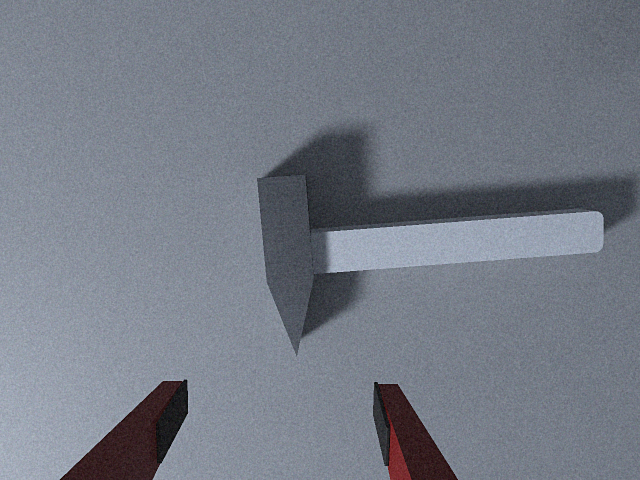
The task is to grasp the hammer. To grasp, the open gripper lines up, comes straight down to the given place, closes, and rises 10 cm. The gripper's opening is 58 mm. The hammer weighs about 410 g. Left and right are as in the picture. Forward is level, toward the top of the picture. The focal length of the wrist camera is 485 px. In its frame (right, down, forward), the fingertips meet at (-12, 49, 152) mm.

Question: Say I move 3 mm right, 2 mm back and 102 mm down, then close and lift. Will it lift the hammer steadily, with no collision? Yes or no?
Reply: No

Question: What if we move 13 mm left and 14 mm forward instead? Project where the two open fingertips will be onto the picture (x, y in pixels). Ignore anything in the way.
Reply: (145, 355) and (332, 357)

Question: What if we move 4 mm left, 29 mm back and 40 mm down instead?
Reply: (205, 417) and (349, 419)

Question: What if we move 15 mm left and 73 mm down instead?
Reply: (196, 323) and (322, 325)

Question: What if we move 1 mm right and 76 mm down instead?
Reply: (233, 320) and (357, 322)
